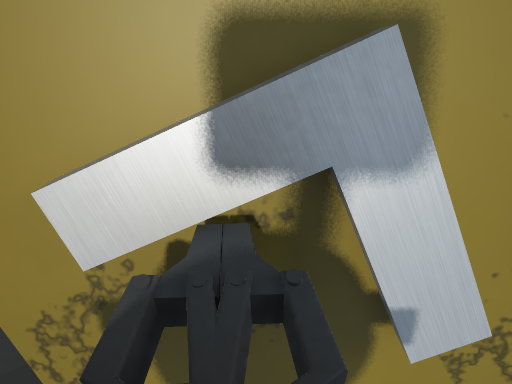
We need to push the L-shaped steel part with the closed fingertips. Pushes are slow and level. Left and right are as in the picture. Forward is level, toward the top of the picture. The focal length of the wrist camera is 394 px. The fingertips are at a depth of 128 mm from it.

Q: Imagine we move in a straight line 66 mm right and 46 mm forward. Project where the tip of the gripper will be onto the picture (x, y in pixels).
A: (451, 93)

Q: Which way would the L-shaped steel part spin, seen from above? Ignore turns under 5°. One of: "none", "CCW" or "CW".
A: none
